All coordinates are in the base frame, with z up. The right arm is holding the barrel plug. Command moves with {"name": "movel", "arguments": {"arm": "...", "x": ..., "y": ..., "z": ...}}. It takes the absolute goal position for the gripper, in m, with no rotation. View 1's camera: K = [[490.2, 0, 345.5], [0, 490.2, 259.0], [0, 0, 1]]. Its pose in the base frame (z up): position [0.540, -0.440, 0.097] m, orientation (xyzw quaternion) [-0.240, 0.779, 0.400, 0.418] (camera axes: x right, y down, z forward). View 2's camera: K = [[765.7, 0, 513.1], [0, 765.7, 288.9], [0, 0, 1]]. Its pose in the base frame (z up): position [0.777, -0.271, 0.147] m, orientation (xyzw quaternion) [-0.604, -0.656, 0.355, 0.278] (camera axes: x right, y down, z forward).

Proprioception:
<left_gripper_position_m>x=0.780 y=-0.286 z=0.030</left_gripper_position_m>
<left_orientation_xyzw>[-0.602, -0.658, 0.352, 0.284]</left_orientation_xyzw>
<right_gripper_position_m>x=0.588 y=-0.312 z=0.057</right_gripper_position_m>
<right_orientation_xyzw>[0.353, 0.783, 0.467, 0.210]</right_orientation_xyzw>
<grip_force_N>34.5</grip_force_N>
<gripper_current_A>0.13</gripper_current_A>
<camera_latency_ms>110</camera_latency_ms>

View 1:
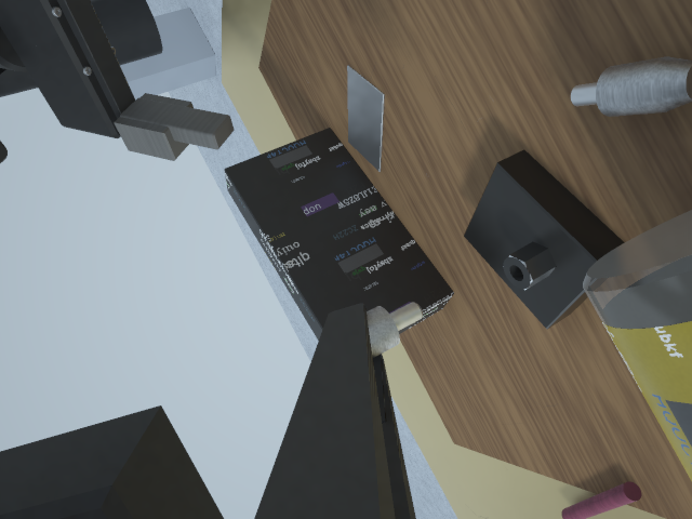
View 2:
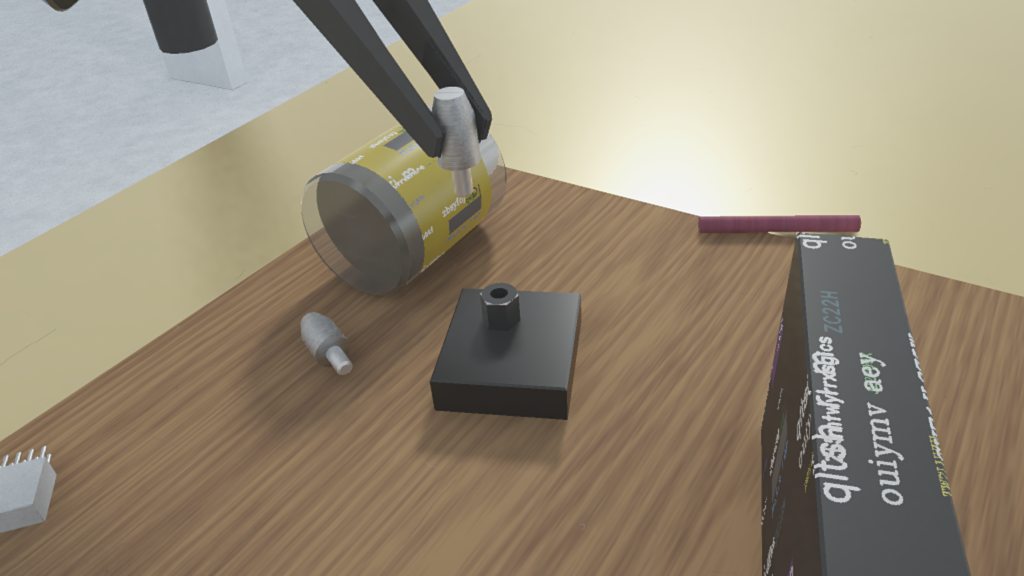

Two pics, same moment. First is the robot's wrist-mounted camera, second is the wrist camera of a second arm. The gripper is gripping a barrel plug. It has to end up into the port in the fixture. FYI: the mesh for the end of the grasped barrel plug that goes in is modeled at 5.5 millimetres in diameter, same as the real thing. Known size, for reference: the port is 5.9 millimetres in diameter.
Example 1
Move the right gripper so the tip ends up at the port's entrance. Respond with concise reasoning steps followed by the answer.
Now at x=0.588 y=-0.312 z=0.057
Move by x=-0.004 y=0.007 z=-0.039
x: 0.588 - 0.004 = 0.584
y: -0.312 + 0.007 = -0.305
z: 0.057 - 0.039 = 0.018
So: {"name": "movel", "arguments": {"arm": "right", "x": 0.584, "y": -0.305, "z": 0.018}}
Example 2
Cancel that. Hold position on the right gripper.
{"name": "movel", "arguments": {"arm": "right", "x": 0.588, "y": -0.312, "z": 0.057}}
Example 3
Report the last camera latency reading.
110 ms
